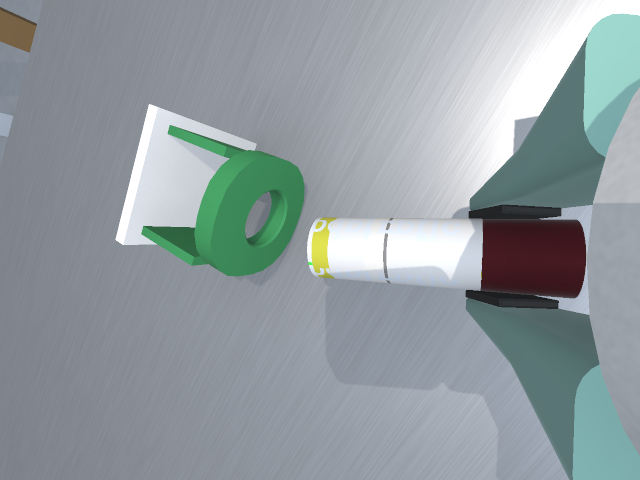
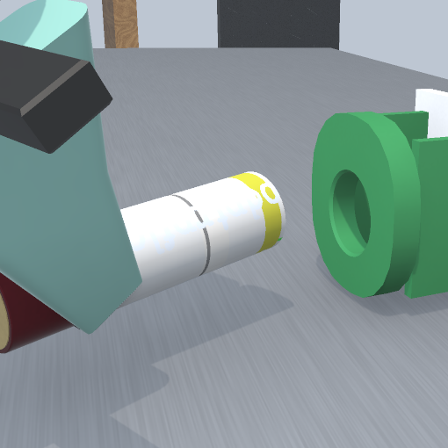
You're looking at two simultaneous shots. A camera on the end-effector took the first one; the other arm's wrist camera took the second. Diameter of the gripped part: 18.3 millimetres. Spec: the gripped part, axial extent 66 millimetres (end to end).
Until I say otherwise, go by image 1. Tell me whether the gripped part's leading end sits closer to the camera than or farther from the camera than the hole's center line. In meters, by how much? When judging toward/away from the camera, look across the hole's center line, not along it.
0.0034 m closer
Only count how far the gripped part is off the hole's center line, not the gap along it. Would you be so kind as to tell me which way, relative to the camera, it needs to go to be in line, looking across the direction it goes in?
Away from the camera
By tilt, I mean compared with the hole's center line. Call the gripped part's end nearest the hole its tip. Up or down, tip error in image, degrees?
Down 21°
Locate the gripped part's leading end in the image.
(319, 247)
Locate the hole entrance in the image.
(267, 219)
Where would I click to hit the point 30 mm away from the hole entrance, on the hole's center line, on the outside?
(341, 254)
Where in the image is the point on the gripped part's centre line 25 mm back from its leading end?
(401, 251)
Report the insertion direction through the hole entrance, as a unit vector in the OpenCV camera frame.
[-0.82, -0.39, 0.42]
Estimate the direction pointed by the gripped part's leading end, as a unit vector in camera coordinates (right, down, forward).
[-0.92, -0.03, 0.40]
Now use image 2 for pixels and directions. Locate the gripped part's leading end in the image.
(259, 209)
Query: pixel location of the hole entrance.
(348, 213)
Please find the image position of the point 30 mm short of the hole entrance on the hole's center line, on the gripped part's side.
(233, 227)
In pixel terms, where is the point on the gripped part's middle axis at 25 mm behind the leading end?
(171, 240)
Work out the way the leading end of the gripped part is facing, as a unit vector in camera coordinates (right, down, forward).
[0.66, -0.28, 0.70]
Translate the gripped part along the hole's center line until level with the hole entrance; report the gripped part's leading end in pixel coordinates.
(349, 199)
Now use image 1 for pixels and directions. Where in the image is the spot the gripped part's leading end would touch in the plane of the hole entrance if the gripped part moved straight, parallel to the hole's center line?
(261, 219)
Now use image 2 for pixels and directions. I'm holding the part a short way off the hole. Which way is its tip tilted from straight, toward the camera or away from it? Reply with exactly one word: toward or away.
away
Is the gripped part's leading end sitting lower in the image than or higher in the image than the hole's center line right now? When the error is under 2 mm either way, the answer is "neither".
higher
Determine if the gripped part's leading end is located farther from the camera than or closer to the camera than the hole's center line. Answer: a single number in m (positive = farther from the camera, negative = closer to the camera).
-0.0010
